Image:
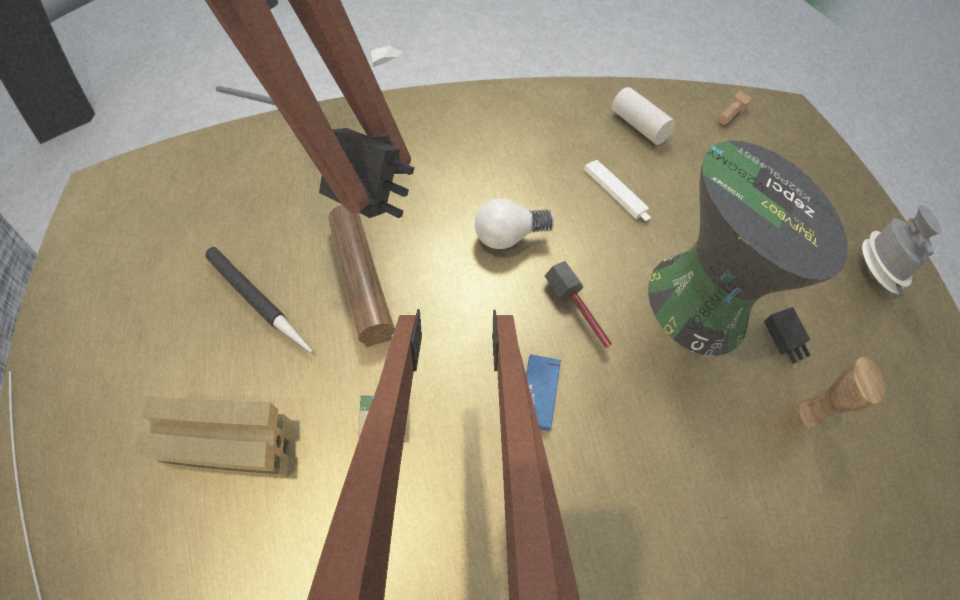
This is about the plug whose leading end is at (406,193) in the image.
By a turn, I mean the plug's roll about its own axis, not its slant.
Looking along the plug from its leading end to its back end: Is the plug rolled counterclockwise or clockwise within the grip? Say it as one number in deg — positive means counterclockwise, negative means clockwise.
-30

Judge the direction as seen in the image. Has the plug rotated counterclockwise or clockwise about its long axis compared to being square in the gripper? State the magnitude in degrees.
Clockwise, 30°
